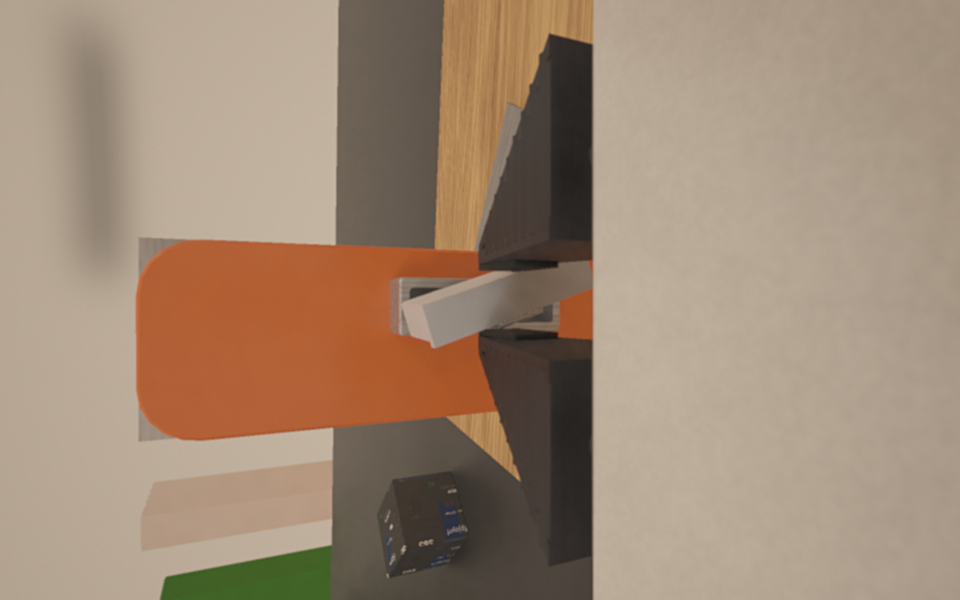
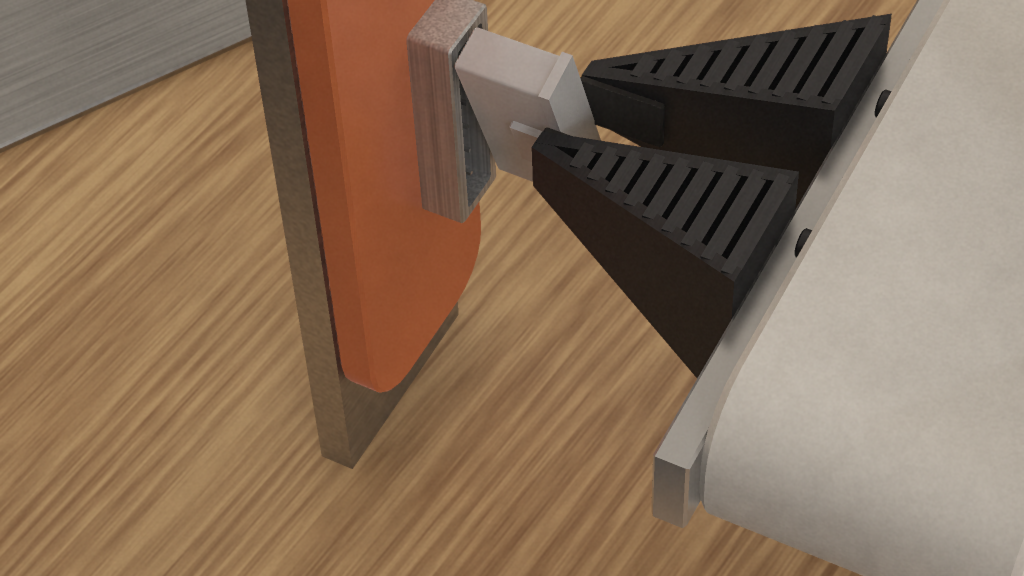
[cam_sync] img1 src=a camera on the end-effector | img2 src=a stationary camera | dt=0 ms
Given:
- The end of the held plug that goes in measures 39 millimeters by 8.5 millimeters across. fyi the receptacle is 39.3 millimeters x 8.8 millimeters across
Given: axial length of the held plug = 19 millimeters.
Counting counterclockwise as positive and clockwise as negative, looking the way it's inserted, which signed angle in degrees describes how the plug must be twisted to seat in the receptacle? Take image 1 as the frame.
-18°
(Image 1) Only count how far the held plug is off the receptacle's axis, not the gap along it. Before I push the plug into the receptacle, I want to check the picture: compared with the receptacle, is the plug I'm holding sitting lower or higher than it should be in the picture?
higher
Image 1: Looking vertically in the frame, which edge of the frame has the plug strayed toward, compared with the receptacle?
The top edge
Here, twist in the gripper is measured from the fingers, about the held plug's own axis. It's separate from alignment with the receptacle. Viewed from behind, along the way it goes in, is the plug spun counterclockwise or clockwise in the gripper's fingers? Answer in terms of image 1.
counterclockwise
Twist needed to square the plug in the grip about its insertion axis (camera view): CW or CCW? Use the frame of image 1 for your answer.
CW
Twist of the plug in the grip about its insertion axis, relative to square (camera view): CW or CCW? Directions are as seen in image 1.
CCW
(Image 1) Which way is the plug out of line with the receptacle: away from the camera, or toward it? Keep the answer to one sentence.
It is out of line toward the camera.
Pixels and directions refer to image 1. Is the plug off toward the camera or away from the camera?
toward the camera
